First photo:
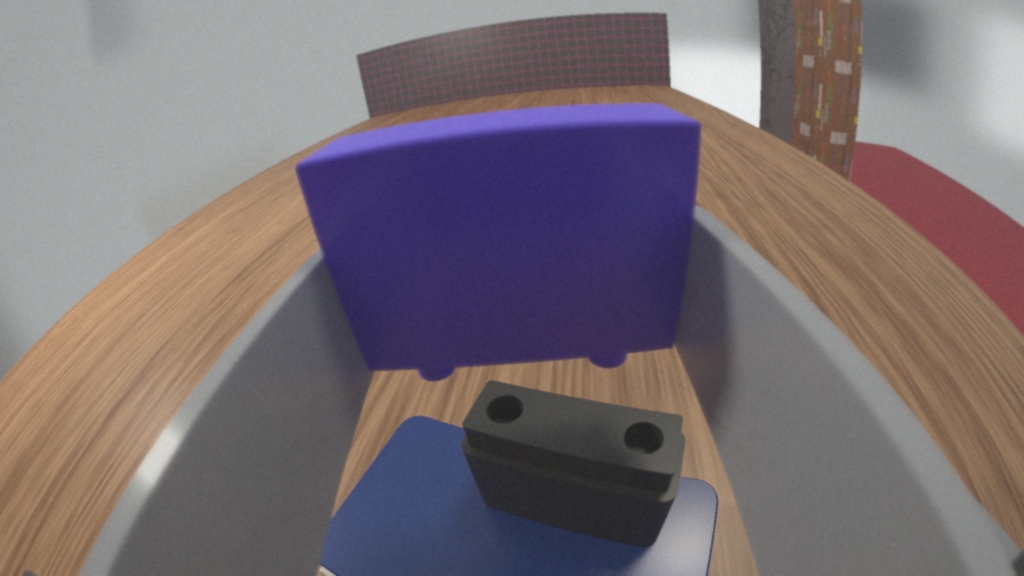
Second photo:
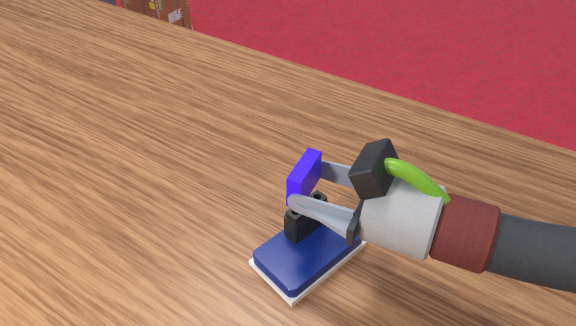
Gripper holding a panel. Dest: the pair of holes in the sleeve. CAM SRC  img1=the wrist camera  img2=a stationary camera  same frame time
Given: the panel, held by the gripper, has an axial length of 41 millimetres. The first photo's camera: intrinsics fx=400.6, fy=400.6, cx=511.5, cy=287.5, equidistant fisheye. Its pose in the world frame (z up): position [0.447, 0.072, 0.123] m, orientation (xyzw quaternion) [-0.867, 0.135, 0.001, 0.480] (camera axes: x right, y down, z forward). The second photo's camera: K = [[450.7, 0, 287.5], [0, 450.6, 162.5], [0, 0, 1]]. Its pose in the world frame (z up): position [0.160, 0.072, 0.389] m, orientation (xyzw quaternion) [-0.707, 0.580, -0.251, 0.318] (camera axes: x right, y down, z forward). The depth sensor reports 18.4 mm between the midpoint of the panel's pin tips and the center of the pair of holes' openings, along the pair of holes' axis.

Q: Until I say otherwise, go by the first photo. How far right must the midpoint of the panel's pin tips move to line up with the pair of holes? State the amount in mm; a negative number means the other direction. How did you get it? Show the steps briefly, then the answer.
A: Leading end at (521, 364), pair of holes at (571, 424)
Gap along the axis ≈ 18.4 mm
Pushed straight in, it lands at (531, 427)
Its miss has a component of 40.0 px left
Scale that way ≈ 4.88 px/mm
Offset = 40.0 / 4.88 = 8.2 mm
Final answer: 8.2
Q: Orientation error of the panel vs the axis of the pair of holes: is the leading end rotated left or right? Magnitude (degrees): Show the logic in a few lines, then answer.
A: Leading end at (521, 364)
30 mm back along its center line: (502, 201)
If it were straight, that would be at (495, 201)
The difference has a component of 6.9 px right
At about 7.47 px/mm, that's 6.9 / 7.47 = 0.9 mm
Its back end leans asin(0.9 / 30) = 2° that way, so its leading end points left
Final answer: Left, 2°
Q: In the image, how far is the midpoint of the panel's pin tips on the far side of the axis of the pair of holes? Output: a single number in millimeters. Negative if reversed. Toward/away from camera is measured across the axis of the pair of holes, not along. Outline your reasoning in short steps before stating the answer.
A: The first photo: leading end at (521, 364), pair of holes at (571, 424)
The second photo: leading end at (303, 196), pair of holes at (306, 204)
Let g be the gap along the axis, d the offset away from the first photo's camera, and s the offset to the right in the first photo
s ≈ -8.2 mm
In the first photo it looks 10.8 mm out along the axis: 0.6 g + 0.8 d + 0.06 s = 10.8
In the second photo it looks -3.4 mm across the axis (right is positive): -0.93 d + 0.37 s = -3.4
Solving: g = 18.3 mm, d = 0.4 mm
Final answer: 0.4
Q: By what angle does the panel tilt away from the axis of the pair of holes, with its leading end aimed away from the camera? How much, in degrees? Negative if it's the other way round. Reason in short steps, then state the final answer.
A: Leading end at (521, 364)
30 mm back along its center line: (502, 201)
If it were straight, that would be at (495, 201)
The difference has a component of 1.1 px towards the camera
At about 2.6 px/mm, that's 1.1 / 2.6 = 0.4 mm
Its back end leans asin(0.4 / 30) = 1° that way, so its leading end points away from the camera
Final answer: 1
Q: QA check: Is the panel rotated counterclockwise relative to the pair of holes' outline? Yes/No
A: Yes
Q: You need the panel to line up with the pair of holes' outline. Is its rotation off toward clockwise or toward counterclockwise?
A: It's off toward counterclockwise.
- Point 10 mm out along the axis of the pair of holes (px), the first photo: (570, 392)
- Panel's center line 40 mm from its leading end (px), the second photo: (304, 165)
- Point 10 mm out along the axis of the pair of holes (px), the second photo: (306, 197)
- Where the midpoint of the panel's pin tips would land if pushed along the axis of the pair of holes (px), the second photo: (303, 209)
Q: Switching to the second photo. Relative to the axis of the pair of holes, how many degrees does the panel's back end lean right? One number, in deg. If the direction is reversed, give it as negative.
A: 1
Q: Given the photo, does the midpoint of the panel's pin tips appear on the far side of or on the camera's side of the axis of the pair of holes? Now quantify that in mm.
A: Camera's side, 7.5 mm
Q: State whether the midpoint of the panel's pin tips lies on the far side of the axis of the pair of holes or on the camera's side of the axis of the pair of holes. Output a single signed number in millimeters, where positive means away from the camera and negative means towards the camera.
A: -7.5
